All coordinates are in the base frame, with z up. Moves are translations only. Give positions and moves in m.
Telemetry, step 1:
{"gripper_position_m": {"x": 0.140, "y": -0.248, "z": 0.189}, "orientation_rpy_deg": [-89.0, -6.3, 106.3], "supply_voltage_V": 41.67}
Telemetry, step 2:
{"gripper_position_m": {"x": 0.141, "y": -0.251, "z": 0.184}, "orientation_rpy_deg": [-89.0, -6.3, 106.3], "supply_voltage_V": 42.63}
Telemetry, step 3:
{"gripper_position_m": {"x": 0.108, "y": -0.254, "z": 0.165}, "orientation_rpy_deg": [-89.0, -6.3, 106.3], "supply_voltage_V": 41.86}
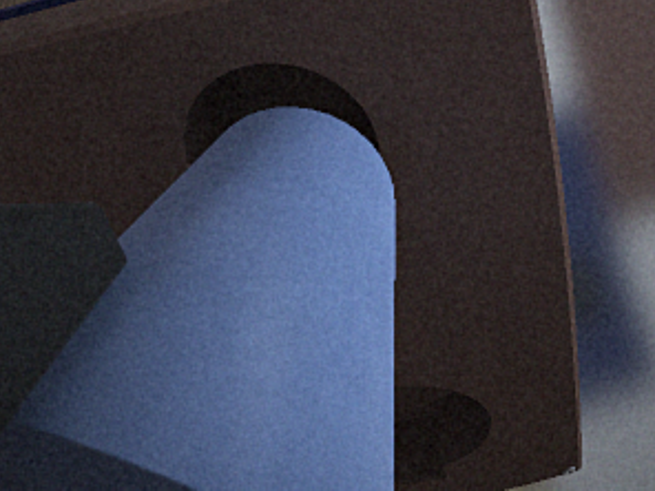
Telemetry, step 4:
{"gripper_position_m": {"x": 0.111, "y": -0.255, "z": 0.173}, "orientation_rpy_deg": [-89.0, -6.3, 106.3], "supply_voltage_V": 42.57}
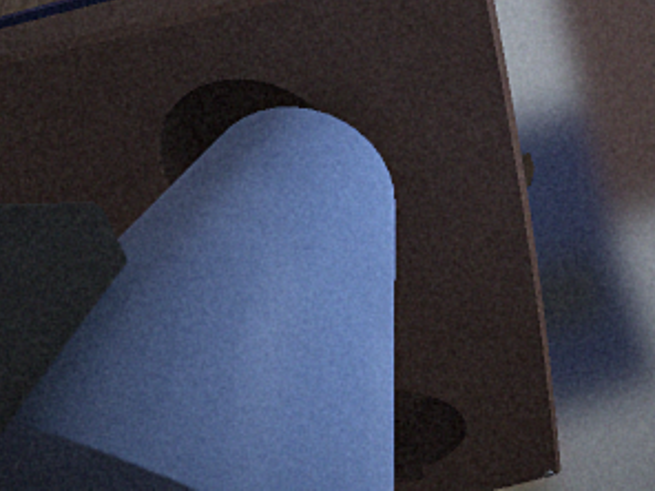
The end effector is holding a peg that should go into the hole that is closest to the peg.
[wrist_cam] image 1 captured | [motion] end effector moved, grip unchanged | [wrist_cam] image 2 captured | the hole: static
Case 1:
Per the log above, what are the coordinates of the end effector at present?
{"x": 0.111, "y": -0.255, "z": 0.173}

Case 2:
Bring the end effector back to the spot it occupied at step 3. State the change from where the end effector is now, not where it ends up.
{"x": -0.003, "y": 0.001, "z": -0.008}

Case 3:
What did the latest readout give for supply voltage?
42.57 V
